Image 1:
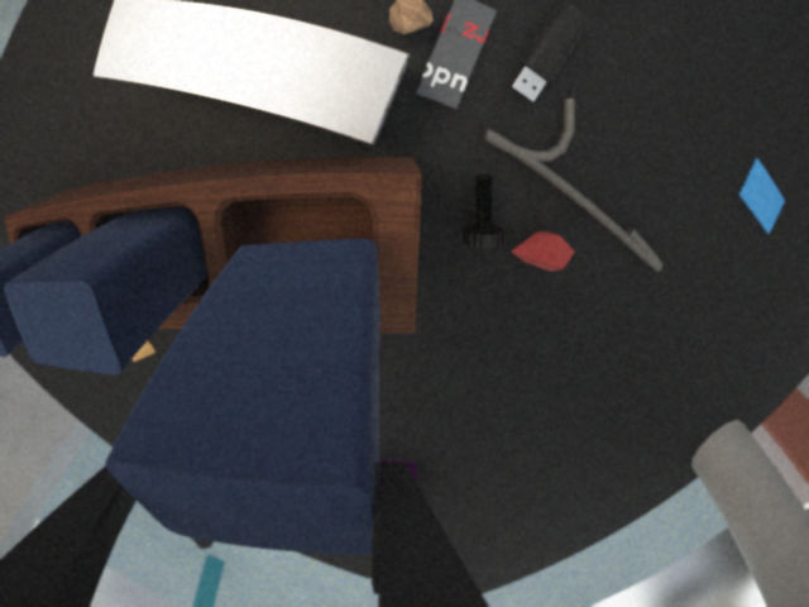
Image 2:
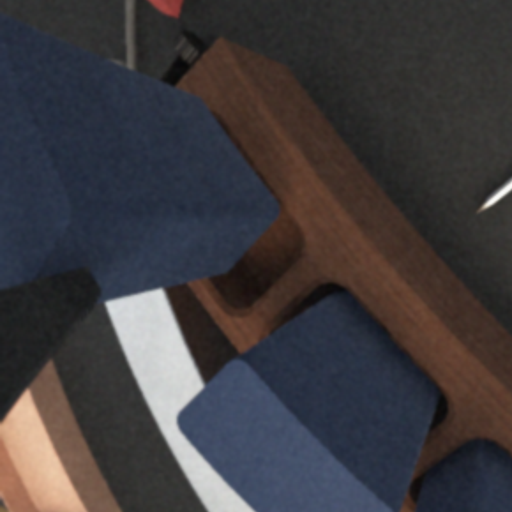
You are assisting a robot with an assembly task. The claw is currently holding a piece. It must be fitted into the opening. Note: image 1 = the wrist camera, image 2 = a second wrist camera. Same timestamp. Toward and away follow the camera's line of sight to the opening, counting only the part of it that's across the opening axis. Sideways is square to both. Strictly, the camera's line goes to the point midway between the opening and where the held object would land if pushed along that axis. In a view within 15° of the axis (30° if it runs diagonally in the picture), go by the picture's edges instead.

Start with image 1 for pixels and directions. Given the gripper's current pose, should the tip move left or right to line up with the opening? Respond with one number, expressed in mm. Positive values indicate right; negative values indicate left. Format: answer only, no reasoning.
-9.2
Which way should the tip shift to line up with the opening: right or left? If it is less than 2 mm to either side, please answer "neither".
Left
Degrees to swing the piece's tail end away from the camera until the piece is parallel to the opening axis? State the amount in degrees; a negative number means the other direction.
-4
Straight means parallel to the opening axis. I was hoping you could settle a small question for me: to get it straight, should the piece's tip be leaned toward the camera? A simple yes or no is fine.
No
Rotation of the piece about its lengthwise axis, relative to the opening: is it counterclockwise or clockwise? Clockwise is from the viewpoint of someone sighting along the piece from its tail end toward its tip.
Counterclockwise
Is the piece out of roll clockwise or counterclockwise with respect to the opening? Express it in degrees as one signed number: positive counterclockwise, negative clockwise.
2
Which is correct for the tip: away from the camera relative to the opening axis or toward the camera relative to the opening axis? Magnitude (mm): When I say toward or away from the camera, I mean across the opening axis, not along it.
2.7 mm away
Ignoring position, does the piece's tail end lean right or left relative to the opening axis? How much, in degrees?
3 degrees right
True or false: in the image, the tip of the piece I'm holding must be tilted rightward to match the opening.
True
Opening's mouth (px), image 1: (294,252)
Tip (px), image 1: (308,281)
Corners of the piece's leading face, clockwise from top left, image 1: (234,246), (376,237), (380,316), (253,319)
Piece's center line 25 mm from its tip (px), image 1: (293,327)
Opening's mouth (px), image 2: (217,214)
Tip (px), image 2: (204,183)
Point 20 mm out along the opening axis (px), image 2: (180,220)
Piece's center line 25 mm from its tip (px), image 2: (156,178)
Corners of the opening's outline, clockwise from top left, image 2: (208,106), (309,247), (235,320), (142,184)
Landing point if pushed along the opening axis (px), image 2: (220,182)
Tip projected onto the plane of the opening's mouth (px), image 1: (313,271)
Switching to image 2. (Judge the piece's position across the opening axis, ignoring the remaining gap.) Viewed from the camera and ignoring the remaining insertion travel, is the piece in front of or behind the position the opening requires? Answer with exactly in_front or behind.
in_front
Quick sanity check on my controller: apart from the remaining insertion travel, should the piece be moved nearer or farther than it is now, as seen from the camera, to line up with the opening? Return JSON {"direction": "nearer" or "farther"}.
{"direction": "farther"}
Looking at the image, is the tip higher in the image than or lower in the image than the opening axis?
Higher
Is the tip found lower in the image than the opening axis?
No
